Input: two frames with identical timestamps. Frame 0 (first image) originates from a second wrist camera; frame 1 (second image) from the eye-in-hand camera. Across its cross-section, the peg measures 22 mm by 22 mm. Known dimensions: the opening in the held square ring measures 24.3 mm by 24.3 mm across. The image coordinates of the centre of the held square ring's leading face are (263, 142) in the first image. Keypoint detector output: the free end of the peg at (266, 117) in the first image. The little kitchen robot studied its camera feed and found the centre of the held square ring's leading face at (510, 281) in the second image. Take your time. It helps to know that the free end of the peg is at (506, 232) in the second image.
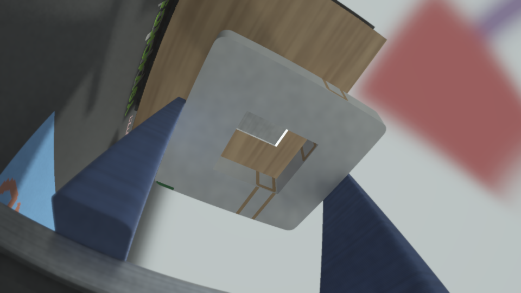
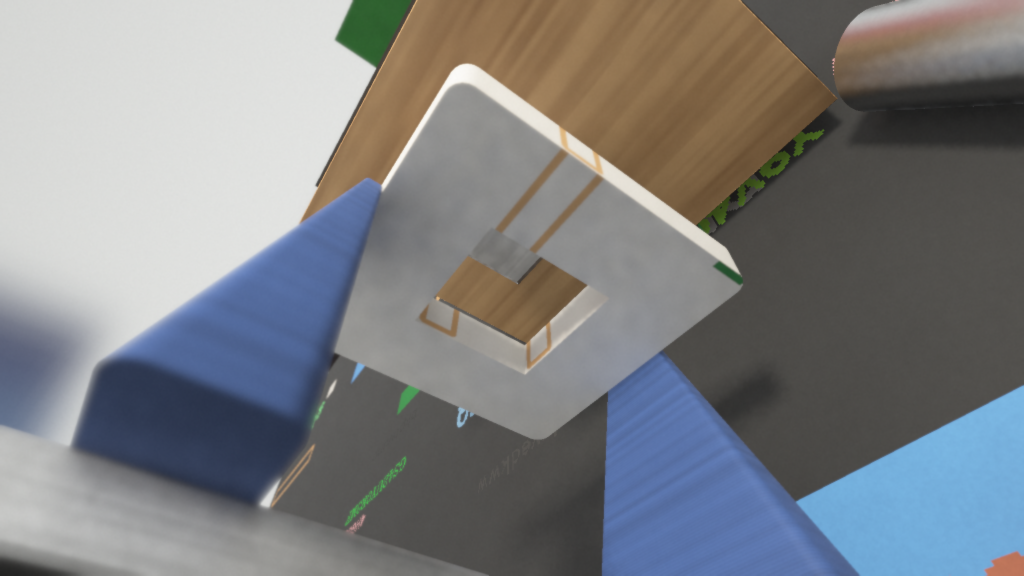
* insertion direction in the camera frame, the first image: [-0.01, -0.60, 0.80]
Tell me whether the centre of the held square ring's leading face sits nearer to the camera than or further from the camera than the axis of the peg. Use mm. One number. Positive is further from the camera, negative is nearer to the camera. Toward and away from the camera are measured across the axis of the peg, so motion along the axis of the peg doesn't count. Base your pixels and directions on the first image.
-0.1
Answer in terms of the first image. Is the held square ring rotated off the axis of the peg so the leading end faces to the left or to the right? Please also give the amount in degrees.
0.0°
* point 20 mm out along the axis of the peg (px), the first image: (267, 149)
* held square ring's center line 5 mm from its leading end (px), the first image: (263, 151)
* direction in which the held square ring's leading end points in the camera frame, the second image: [0.02, -0.63, 0.77]
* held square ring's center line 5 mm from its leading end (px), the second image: (510, 298)
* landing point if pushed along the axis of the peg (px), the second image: (512, 232)
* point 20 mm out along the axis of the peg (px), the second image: (504, 293)
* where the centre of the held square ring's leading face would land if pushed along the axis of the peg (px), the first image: (263, 117)
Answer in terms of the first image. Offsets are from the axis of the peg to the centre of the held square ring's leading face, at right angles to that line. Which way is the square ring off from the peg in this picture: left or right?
left
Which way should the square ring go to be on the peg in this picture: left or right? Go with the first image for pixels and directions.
right
